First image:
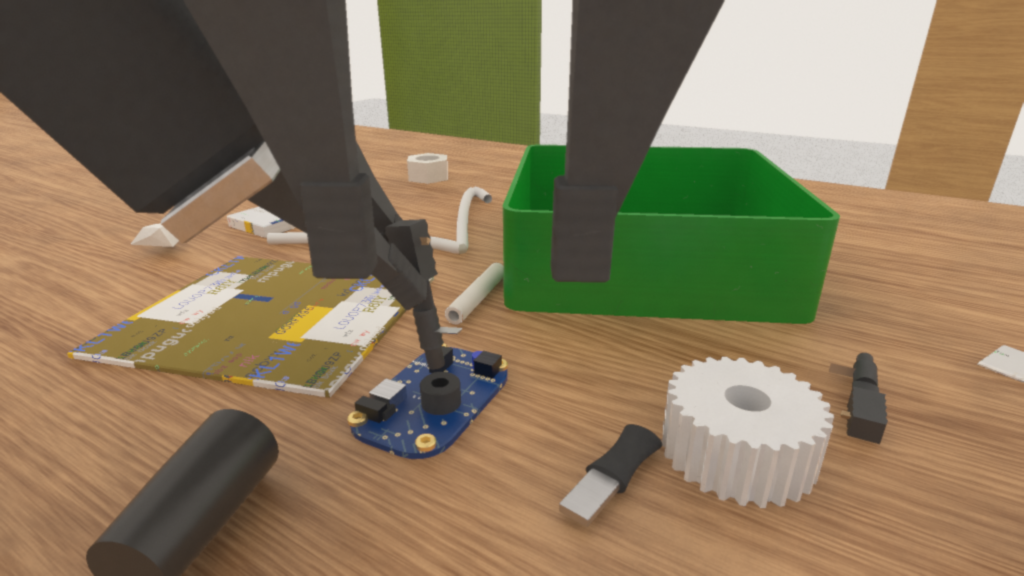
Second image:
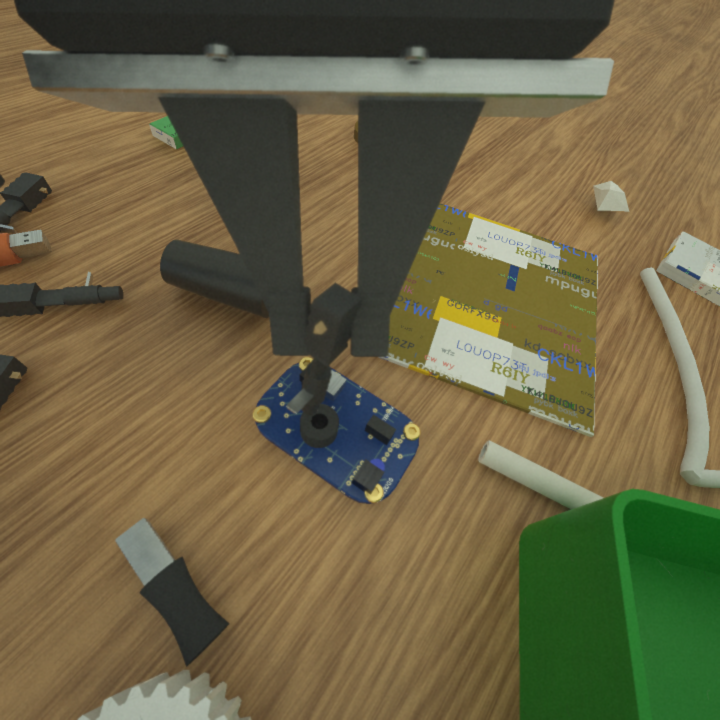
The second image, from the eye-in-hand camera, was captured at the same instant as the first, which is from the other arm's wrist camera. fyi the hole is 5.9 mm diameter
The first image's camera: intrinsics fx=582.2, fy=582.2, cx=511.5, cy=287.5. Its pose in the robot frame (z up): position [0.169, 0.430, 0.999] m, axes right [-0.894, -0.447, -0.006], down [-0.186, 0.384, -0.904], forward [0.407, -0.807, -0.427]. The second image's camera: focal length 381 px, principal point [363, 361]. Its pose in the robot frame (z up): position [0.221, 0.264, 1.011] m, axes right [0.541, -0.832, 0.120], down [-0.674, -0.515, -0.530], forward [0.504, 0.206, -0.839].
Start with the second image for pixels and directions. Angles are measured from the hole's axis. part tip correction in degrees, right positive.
8

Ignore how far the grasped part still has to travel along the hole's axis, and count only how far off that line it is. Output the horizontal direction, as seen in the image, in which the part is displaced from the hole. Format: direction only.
left

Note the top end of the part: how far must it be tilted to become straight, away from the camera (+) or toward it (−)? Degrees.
-7°

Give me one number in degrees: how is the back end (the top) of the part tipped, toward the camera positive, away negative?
-7°
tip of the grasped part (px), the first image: [436, 365]
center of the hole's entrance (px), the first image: [439, 382]
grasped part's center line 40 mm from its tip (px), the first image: [411, 248]
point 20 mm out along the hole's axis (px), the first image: [436, 331]
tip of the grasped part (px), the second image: [309, 407]
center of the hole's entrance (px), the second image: [319, 421]
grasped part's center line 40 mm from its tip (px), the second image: [331, 323]
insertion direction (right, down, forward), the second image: [-0.12, 0.53, 0.84]
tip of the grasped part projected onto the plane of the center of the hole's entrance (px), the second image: [309, 419]
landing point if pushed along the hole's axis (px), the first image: [438, 388]
